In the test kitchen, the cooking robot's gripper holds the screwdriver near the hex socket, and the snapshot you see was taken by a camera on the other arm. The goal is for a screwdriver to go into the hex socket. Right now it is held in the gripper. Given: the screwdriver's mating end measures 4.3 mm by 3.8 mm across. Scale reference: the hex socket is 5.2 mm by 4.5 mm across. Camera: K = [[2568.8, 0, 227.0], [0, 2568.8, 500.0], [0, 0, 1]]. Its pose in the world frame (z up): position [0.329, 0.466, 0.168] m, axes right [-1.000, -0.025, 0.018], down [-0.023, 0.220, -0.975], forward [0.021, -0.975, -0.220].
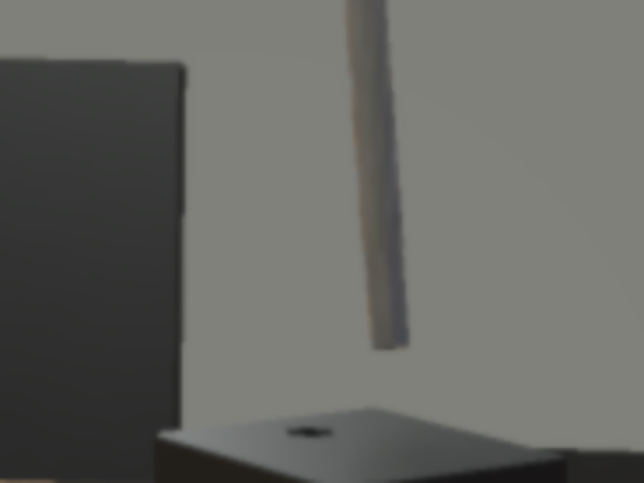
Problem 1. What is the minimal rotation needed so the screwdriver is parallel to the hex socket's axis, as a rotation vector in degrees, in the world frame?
[-6, -6, 0]

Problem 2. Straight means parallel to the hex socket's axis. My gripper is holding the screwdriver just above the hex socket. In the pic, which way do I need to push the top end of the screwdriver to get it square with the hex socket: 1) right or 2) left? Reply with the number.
1

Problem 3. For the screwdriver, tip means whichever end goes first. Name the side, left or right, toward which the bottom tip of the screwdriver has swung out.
right

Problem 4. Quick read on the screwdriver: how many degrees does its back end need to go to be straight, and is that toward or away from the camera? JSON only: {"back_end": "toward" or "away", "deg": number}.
{"back_end": "toward", "deg": 6}

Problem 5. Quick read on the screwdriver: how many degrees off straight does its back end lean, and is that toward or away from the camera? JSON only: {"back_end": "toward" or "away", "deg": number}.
{"back_end": "away", "deg": 6}

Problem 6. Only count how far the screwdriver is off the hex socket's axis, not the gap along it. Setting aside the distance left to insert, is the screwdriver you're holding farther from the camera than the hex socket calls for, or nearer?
Farther

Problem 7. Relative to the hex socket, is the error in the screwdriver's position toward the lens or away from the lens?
Away from the lens

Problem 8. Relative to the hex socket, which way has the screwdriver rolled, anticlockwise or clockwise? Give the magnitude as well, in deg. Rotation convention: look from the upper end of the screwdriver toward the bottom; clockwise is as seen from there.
Can't tell exactly from this view: probably between 5 deg clockwise and 34 deg anticlockwise. A closer look or another angle would help.

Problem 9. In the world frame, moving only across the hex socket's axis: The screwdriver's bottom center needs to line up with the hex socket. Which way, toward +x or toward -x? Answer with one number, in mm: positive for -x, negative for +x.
-8.2

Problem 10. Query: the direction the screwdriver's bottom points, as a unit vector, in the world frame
[-0.10, 0.11, -0.99]

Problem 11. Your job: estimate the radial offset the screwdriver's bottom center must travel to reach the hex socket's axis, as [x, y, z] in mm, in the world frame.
[8.2, 6.3, 0.0]
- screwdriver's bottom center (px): [390, 348]
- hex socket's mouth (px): [310, 432]
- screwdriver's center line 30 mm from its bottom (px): [369, 56]
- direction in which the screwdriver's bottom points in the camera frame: [0.08, 0.99, 0.11]
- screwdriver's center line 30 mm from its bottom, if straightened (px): [399, 55]
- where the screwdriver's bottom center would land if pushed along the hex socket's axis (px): [388, 422]
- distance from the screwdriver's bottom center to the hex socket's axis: 10.3 mm
